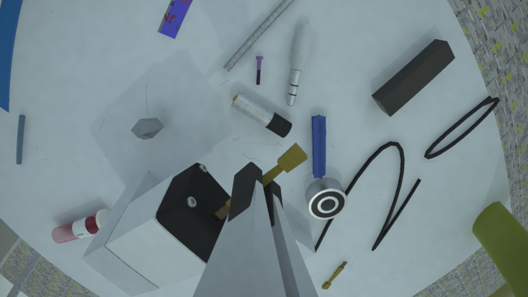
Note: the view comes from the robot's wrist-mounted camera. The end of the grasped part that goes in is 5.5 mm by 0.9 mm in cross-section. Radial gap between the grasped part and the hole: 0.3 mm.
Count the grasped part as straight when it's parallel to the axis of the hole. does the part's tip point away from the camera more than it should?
yes

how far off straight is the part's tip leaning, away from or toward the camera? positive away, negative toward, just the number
+6°

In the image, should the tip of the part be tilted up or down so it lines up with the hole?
up
